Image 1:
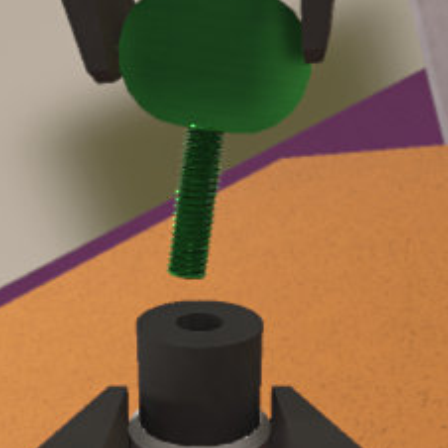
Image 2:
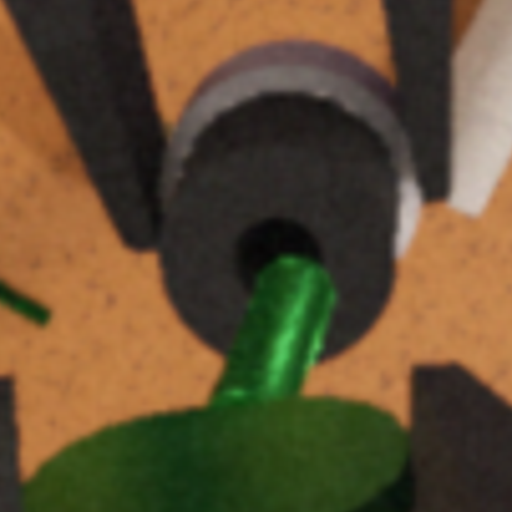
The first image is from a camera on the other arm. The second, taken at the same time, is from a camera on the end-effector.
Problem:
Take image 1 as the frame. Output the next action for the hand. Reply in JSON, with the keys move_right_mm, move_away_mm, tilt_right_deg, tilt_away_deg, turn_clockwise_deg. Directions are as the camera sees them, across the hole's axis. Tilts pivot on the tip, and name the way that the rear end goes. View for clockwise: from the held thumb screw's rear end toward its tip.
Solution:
{"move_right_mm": 1.6, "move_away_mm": -0.2, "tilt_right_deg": -8, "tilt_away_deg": -3, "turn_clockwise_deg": 0}
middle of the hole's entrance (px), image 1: [199, 322]
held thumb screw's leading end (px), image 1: [186, 274]
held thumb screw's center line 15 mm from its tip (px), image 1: [203, 148]
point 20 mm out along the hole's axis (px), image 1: [199, 159]
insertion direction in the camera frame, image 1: [0.00, 0.91, 0.42]
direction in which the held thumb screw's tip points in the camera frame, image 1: [-0.13, 0.92, 0.36]
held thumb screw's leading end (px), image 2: [296, 292]
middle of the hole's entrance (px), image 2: [277, 260]
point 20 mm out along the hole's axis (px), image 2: [255, 381]
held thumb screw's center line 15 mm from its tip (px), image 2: [251, 406]
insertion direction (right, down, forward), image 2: [0.11, -0.35, 0.93]
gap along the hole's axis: 6.2 mm
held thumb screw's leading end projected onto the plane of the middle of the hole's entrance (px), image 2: [301, 258]
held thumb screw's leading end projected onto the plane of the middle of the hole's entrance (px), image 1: [186, 321]
